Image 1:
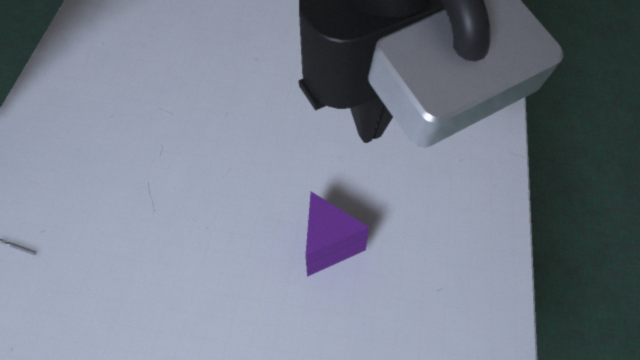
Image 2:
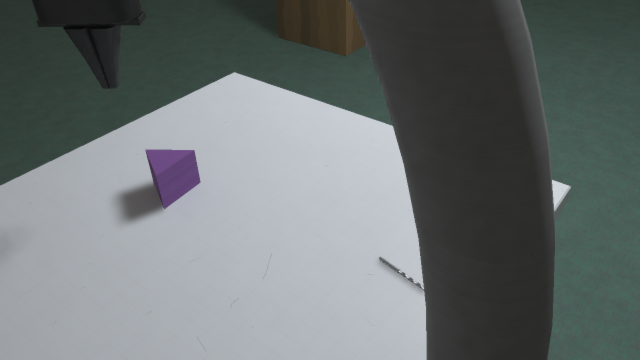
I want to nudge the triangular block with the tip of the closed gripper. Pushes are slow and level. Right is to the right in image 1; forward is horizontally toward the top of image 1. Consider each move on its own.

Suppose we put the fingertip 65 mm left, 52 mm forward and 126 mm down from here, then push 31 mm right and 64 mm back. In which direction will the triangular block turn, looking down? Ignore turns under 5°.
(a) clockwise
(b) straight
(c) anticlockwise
b

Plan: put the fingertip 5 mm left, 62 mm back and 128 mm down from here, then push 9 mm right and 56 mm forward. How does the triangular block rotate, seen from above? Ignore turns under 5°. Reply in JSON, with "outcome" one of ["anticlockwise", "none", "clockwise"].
{"outcome": "anticlockwise"}

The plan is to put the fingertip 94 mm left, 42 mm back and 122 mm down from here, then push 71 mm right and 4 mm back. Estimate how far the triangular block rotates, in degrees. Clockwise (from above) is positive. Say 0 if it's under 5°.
-63

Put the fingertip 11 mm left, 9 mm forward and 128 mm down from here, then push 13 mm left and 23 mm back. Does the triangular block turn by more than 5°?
No.

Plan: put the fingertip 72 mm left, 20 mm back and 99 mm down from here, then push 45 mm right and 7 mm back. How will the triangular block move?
It slides, and turns counterclockwise by about 30° (seen from above).

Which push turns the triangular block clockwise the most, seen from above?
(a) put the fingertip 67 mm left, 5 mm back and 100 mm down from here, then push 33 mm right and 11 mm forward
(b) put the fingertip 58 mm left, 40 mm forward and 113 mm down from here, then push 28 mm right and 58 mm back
(a)

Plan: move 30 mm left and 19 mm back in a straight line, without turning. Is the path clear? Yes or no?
Yes

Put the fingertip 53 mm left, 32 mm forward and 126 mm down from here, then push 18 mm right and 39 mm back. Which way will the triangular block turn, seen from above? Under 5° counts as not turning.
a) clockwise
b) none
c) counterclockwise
b

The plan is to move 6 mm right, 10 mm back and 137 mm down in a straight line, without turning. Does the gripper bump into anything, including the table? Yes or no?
Yes

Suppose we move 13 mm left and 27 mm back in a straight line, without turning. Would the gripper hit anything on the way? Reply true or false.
false

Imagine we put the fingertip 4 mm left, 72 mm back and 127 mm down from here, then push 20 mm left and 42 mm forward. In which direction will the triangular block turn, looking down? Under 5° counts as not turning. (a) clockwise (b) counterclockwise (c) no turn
c

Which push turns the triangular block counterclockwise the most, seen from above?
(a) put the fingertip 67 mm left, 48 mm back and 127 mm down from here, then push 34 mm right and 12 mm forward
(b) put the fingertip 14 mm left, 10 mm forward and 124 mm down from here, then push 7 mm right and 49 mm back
(a)
